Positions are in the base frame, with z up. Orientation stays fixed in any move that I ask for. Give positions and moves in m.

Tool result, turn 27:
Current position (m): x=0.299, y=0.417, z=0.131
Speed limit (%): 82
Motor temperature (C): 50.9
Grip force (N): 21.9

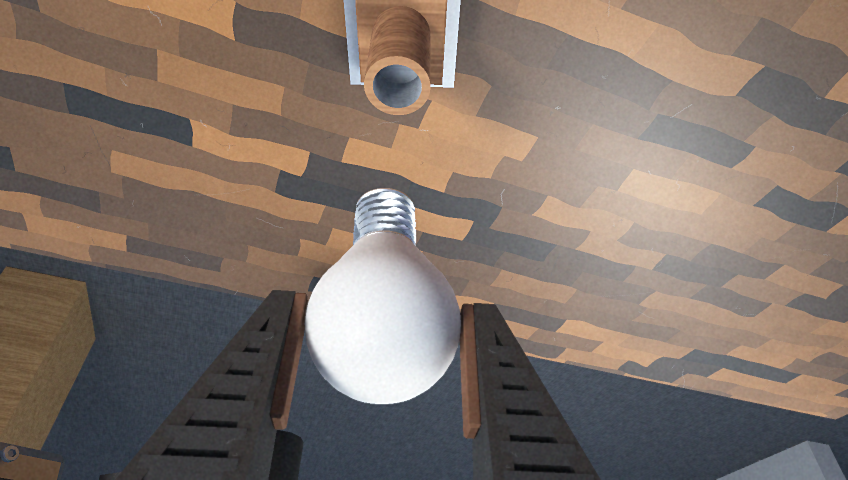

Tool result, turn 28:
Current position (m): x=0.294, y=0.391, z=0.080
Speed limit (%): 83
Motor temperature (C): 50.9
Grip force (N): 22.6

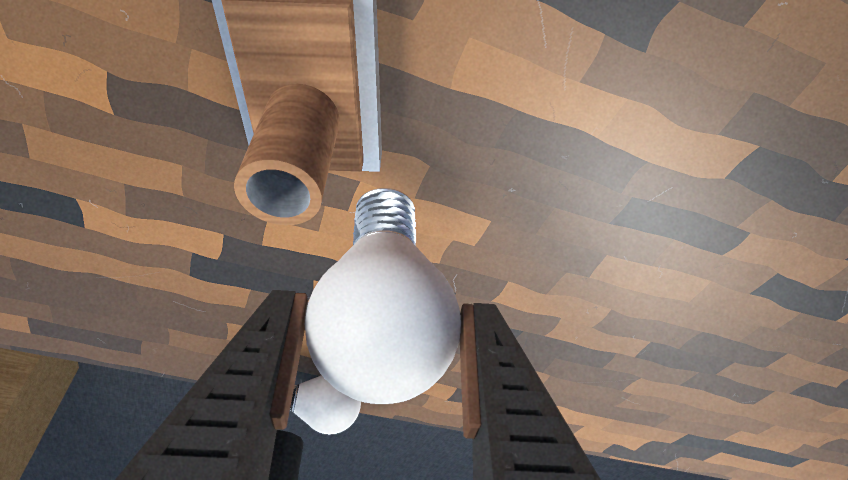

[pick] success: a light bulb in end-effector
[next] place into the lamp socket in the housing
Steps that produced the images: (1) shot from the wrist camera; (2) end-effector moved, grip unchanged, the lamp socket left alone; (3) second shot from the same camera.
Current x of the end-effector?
0.294 m
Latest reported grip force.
22.6 N
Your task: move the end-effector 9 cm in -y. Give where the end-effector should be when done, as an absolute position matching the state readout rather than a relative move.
x=0.294, y=0.301, z=0.080
